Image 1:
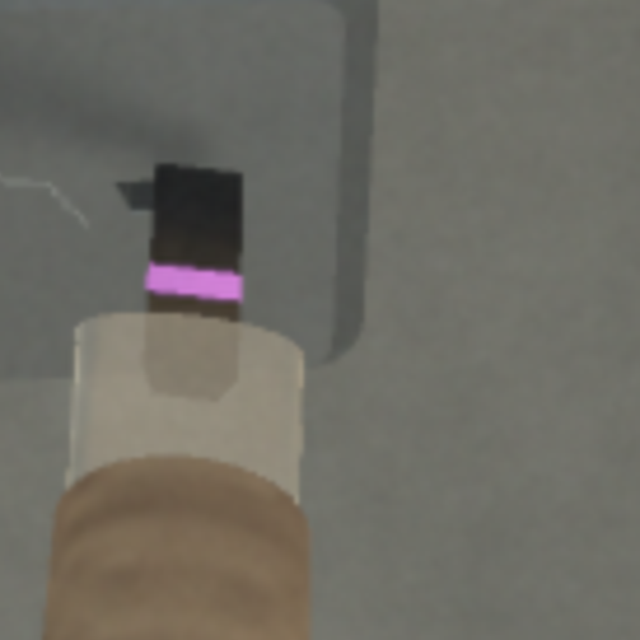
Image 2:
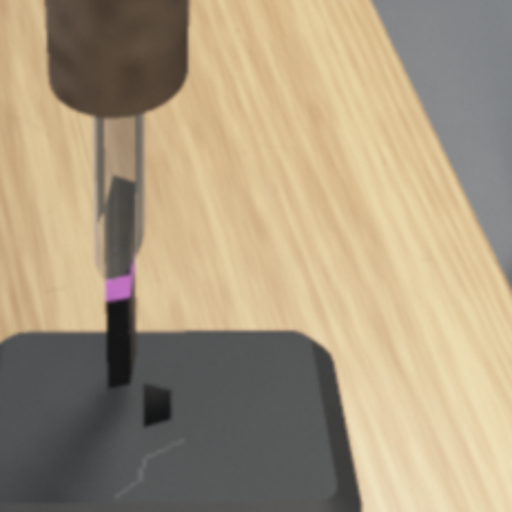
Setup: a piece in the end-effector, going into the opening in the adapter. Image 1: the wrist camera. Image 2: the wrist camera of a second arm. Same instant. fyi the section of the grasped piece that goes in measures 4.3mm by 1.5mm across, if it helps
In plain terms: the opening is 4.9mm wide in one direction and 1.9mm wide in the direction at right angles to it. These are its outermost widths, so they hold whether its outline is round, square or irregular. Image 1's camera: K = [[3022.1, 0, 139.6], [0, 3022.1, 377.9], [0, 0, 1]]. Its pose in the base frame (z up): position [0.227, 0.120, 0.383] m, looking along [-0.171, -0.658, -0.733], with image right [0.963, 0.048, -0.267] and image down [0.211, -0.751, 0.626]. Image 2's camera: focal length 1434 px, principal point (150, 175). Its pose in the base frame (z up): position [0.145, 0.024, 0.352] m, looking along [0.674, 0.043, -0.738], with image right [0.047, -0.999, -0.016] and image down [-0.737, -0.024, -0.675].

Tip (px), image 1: (197, 179)
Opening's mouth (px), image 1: (164, 196)
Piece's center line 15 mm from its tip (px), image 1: (188, 383)
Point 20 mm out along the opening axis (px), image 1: (184, 472)
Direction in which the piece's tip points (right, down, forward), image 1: [0.04, -0.66, 0.75]
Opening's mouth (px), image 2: (157, 404)
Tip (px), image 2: (122, 369)
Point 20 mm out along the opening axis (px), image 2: (157, 154)
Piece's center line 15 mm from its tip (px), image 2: (120, 195)
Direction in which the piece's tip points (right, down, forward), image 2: [0.00, 0.82, 0.57]
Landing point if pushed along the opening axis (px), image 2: (122, 390)
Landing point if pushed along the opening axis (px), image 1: (195, 156)
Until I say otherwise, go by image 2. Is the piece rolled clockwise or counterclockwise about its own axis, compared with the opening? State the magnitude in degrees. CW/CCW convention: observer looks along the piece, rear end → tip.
7° clockwise
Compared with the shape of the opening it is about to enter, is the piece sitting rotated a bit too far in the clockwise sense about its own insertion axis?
Yes
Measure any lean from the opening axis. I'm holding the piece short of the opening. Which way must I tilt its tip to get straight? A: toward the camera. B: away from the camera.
A
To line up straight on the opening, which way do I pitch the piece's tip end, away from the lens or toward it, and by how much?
Toward the lens, 5°
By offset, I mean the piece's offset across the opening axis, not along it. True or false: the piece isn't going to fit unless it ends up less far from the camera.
True
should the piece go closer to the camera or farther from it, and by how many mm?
closer to the camera, 1.5 mm
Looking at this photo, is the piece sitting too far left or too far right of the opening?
It's sitting too far left.
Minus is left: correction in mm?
2.4 mm
